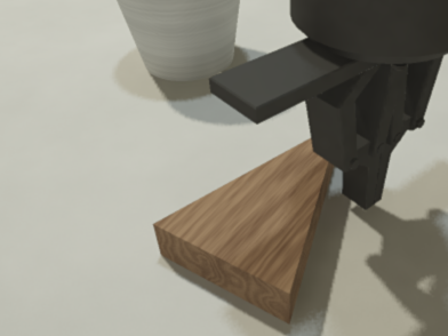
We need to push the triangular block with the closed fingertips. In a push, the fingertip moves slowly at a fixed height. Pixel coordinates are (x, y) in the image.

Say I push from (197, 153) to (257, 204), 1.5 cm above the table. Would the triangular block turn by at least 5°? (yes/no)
no
